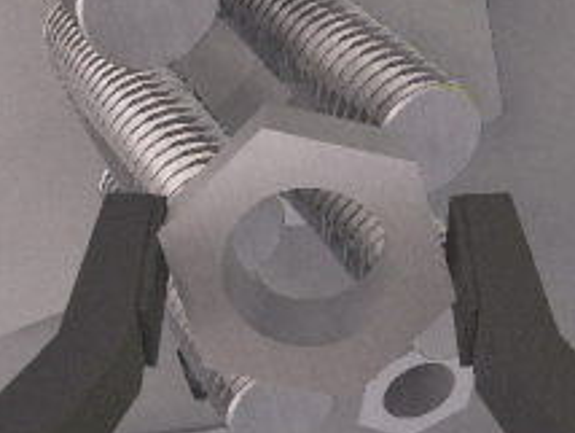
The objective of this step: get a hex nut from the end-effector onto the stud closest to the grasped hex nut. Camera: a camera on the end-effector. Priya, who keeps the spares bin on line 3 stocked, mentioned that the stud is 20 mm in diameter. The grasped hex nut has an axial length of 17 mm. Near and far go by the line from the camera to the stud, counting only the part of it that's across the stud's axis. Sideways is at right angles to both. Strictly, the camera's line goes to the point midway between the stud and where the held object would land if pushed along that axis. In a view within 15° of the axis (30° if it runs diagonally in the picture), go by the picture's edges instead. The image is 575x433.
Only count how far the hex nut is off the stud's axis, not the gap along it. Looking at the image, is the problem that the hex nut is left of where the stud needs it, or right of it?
It's right of it.
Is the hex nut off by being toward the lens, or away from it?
Toward the lens, 2.2 mm.
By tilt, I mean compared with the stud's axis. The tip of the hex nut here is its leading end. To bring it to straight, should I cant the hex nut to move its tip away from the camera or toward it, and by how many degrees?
Tip toward the camera, 27.9°
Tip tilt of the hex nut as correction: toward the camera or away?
As correction, the tip should be tilted 27.9° toward the camera.
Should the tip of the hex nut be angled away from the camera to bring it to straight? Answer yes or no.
no
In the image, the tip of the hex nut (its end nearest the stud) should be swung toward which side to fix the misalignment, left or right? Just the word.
left
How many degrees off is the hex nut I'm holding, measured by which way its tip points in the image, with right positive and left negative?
12.1°
